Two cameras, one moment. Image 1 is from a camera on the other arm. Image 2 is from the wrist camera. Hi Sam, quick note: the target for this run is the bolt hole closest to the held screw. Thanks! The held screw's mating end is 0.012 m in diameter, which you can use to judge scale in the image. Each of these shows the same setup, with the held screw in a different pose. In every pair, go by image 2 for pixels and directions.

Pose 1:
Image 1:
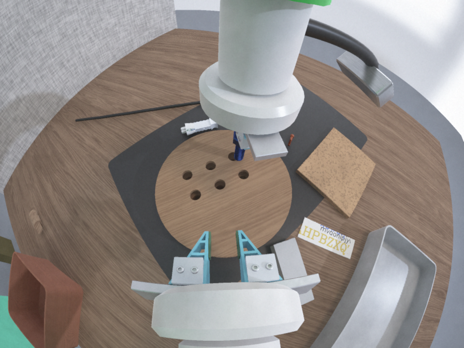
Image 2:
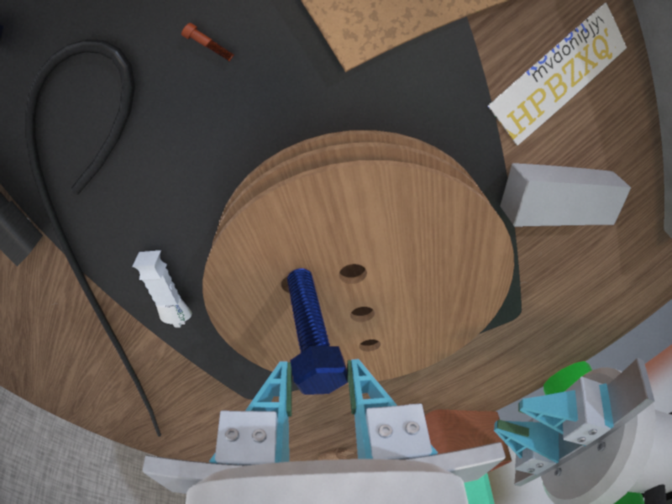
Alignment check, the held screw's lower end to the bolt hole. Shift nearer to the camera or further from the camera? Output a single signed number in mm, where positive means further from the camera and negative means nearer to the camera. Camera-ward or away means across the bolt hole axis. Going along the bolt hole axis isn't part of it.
6.4
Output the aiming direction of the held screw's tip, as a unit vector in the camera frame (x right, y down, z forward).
[-0.22, -0.65, 0.73]

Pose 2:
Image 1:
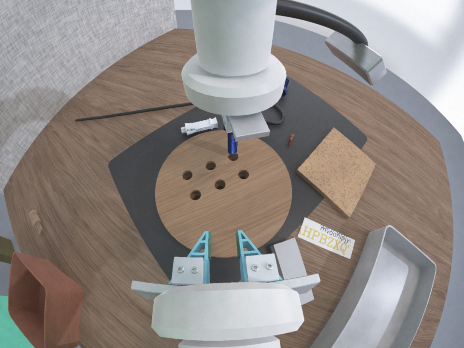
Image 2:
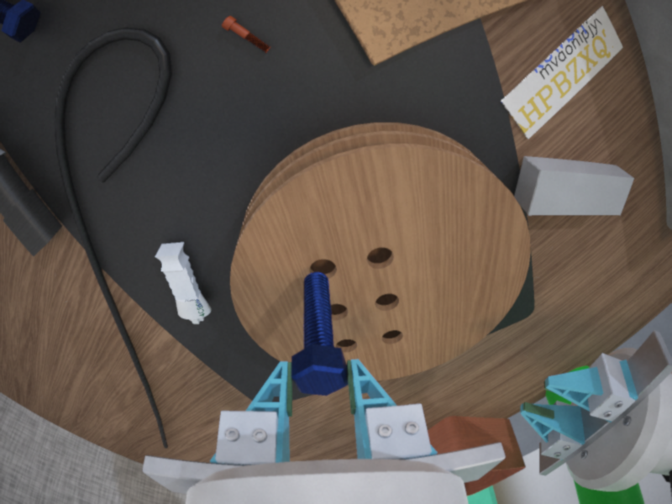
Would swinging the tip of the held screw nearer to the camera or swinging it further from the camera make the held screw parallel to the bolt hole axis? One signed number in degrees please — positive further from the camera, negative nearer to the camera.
0
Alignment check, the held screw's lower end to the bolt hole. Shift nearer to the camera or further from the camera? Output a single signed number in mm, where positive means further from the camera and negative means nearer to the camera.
-0.5
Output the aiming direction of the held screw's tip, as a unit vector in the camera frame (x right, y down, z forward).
[-0.07, -0.60, 0.79]

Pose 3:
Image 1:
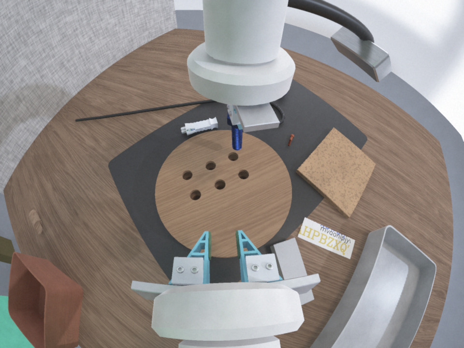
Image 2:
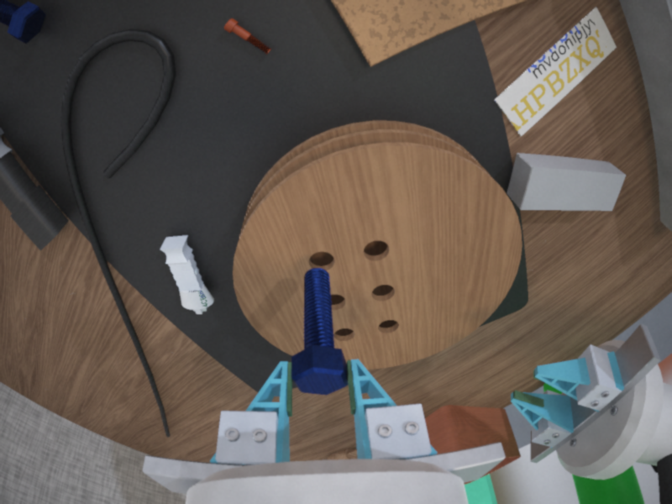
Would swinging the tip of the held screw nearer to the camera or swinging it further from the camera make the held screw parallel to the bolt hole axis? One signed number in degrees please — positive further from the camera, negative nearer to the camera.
2
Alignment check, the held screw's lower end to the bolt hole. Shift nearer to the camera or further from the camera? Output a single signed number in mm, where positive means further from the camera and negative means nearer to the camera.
4.9
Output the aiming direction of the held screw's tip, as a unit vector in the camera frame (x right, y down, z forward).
[-0.06, -0.65, 0.75]

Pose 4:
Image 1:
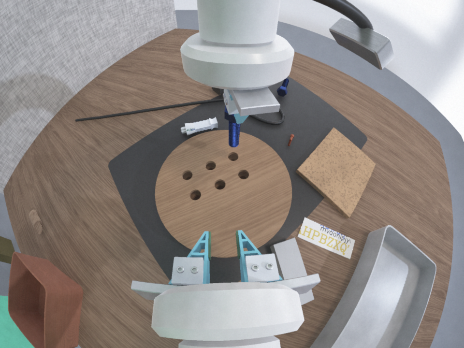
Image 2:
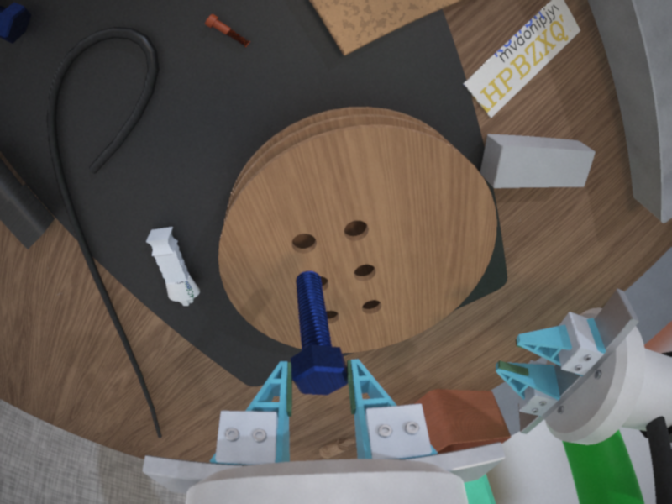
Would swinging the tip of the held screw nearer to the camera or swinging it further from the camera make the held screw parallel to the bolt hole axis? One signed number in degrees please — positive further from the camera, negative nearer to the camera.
0
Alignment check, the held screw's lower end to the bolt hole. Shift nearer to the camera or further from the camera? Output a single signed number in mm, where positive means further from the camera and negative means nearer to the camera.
-0.3
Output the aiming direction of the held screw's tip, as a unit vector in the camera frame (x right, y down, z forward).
[-0.14, -0.62, 0.77]

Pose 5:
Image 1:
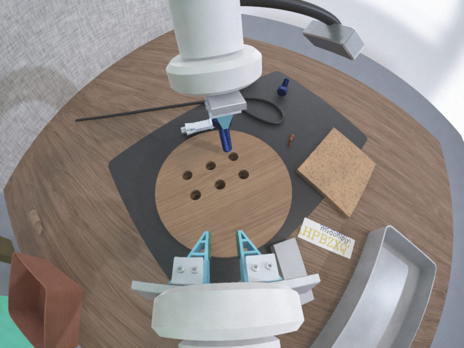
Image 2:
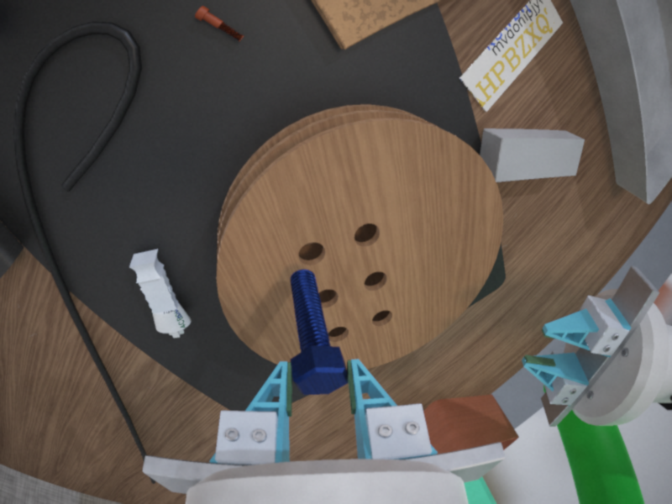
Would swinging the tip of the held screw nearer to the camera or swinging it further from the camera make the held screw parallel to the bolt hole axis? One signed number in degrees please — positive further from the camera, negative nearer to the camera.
5
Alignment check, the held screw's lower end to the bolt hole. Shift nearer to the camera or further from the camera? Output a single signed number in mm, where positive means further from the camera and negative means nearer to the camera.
-4.4
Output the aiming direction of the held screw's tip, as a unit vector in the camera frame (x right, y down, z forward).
[-0.19, -0.64, 0.75]

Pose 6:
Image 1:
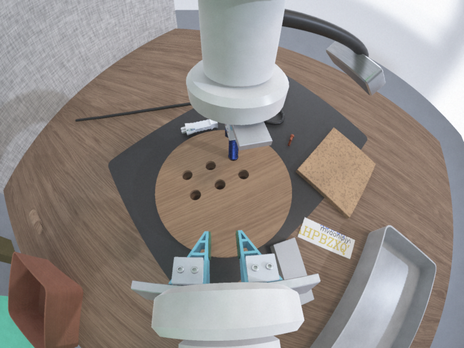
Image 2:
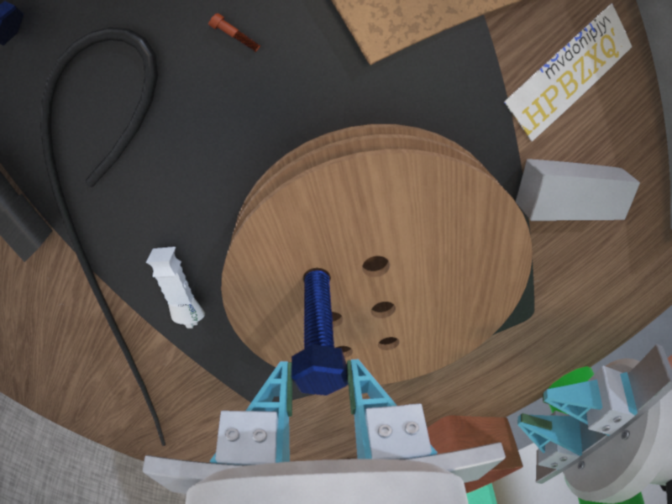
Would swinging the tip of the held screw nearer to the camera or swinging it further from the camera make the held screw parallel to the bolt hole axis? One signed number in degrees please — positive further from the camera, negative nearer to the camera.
0
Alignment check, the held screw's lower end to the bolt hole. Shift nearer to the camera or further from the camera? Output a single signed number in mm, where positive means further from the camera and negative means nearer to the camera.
0.0
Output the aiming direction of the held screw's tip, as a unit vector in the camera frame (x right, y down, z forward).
[-0.06, -0.62, 0.78]
